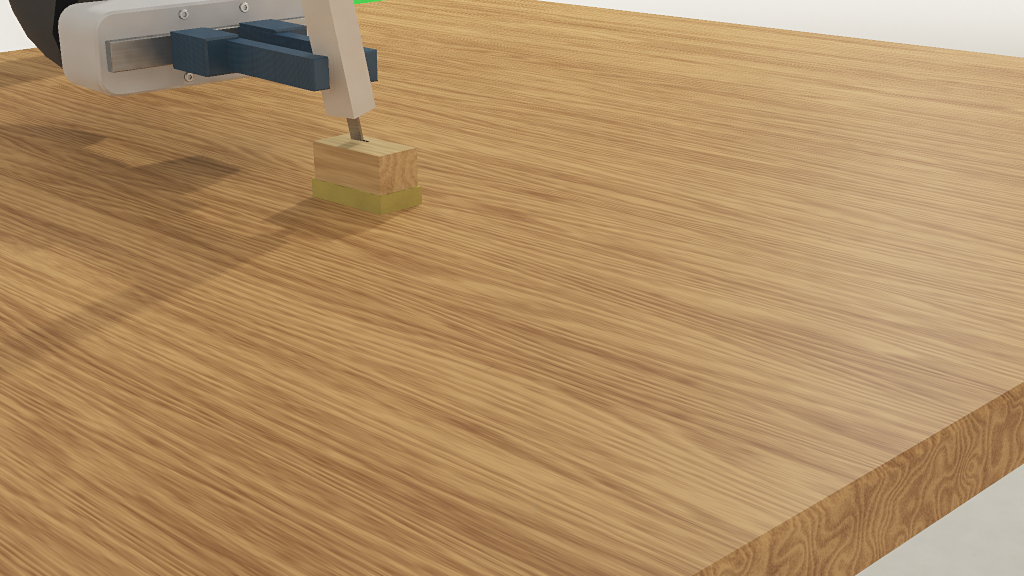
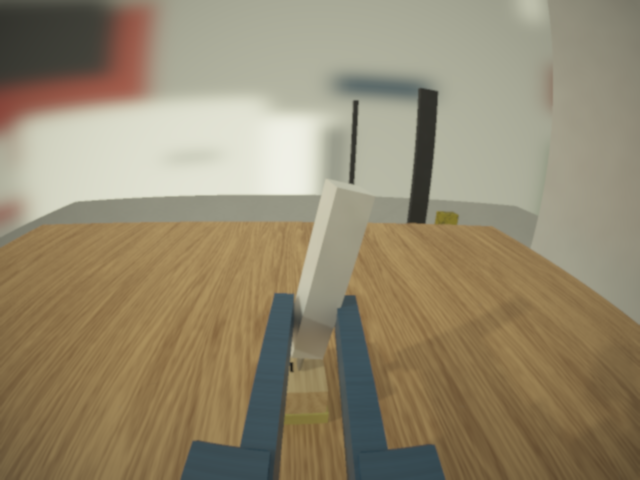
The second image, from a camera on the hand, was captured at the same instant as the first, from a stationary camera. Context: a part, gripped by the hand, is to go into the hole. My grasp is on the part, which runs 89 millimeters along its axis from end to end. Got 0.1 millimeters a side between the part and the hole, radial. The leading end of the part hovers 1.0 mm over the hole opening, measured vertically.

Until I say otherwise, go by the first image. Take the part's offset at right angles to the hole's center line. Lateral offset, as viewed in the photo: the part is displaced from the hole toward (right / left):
Left
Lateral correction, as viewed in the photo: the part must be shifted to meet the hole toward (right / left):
Right
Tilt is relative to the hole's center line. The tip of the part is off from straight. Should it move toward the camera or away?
toward
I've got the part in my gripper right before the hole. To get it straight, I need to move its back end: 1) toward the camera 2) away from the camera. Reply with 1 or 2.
2
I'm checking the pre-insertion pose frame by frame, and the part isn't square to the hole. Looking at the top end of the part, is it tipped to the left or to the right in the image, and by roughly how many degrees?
To the left, about 9°
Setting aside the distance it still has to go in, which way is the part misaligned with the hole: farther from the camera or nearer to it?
Nearer
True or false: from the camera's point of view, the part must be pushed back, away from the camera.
True
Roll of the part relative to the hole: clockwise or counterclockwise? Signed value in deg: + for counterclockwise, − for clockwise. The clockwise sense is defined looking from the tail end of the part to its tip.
6
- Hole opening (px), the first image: (363, 140)
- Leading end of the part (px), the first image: (357, 139)
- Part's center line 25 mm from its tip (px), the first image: (346, 88)
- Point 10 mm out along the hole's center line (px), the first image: (362, 118)
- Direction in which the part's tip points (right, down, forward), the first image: [0.15, 0.88, 0.46]
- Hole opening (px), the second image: (291, 367)
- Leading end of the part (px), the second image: (298, 365)
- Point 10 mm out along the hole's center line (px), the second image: (291, 352)
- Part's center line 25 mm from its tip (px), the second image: (309, 327)
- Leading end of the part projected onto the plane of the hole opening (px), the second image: (298, 367)
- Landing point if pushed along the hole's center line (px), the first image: (357, 141)
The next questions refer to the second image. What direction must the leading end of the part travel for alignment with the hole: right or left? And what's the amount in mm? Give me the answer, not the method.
3 mm left
